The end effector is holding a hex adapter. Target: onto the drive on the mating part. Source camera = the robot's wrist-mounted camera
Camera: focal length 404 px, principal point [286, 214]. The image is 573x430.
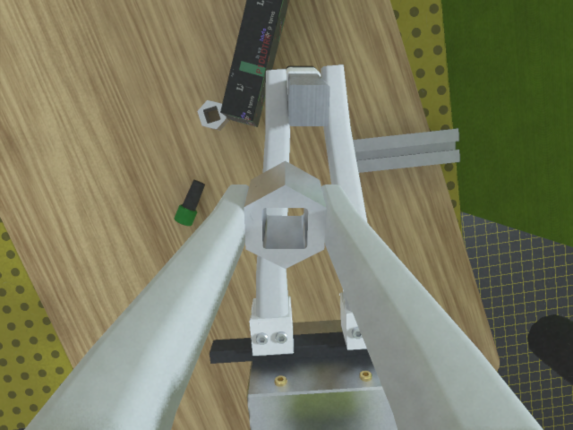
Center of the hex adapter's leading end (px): [285, 198]
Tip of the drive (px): [309, 106]
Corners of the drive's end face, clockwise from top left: [289, 84], [330, 85], [328, 126], [288, 126]
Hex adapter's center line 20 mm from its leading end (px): [285, 222]
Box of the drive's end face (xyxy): [288, 84, 330, 126]
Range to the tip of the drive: 13.2 cm

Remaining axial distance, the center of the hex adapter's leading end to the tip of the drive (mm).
Unclear from nearly end-on: roughly 0 to 8 mm. A look from the side would settle it.
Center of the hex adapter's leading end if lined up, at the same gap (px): [309, 106]
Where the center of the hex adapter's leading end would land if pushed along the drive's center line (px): [285, 197]
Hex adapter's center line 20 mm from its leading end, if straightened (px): [285, 222]

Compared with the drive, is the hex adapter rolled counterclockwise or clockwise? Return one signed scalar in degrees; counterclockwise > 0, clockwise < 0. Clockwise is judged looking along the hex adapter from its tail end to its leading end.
0.0

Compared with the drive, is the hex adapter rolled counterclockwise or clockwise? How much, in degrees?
0.0 degrees

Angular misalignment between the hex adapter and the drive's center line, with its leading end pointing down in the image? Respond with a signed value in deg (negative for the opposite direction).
-0.2

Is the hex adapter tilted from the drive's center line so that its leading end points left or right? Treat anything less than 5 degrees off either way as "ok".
ok

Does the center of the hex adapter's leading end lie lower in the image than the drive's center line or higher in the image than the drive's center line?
Lower

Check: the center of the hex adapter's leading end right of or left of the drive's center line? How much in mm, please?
Left, 8 mm

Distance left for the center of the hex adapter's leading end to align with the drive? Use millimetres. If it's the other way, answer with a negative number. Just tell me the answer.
-8
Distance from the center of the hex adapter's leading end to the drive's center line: 32 mm
